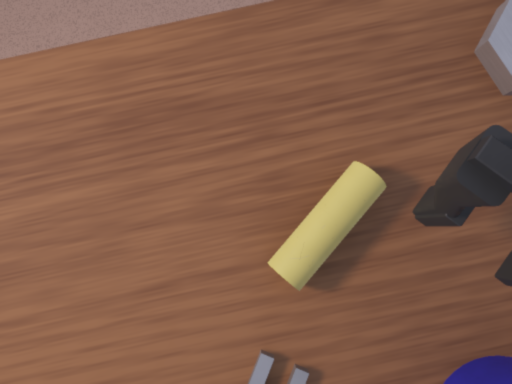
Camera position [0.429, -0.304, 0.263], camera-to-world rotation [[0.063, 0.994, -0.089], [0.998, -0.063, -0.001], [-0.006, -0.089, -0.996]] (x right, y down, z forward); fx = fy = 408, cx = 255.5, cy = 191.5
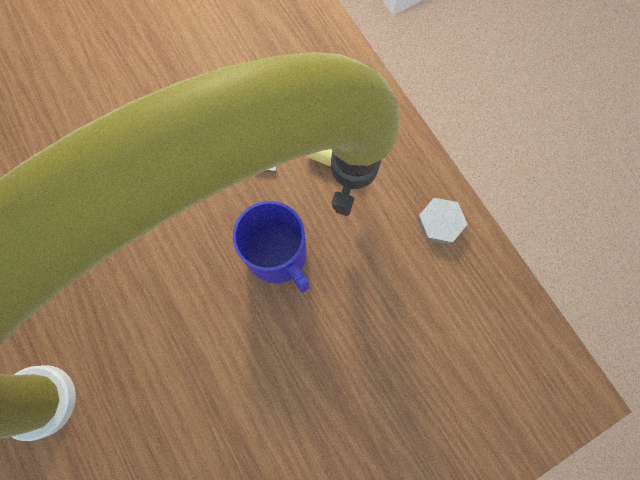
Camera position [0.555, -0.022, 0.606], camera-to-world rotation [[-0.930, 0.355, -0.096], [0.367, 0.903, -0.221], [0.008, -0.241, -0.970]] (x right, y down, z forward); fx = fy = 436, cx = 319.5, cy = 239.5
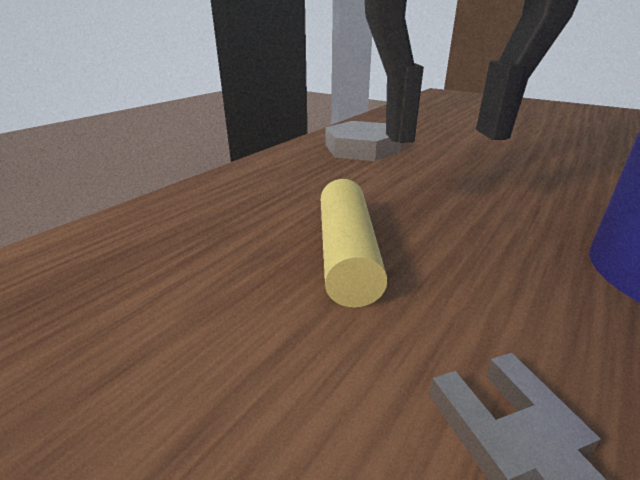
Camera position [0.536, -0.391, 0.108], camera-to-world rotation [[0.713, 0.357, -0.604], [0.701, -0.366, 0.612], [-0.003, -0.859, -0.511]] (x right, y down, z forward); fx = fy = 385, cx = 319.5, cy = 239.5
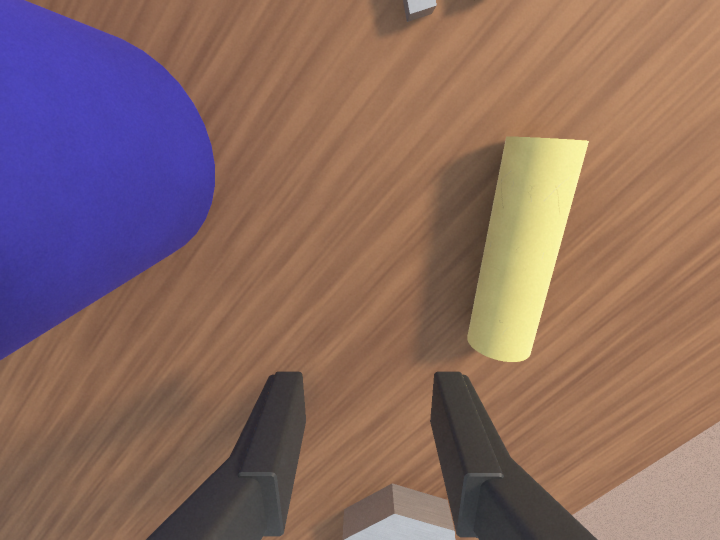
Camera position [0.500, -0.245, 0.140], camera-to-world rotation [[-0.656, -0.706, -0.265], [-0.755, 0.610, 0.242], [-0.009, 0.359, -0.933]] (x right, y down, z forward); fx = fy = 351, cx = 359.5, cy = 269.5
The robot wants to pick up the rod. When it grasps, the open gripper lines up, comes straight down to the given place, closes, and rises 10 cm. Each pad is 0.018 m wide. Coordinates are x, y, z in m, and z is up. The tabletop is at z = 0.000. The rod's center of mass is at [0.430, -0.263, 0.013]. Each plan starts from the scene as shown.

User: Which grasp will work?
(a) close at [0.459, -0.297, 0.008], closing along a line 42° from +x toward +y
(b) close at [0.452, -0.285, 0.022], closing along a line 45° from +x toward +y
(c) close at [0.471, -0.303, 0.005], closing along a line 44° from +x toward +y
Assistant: (a)

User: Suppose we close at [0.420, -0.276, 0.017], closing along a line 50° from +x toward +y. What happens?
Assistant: A finger hits the rod on the way in.

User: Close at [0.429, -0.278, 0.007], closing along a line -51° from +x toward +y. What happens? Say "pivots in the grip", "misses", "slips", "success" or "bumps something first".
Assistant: bumps something first

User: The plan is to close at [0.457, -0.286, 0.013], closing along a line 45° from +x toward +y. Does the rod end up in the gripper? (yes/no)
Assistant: yes

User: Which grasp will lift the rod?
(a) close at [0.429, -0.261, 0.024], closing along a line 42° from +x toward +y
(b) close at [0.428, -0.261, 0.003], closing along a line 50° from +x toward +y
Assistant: (b)
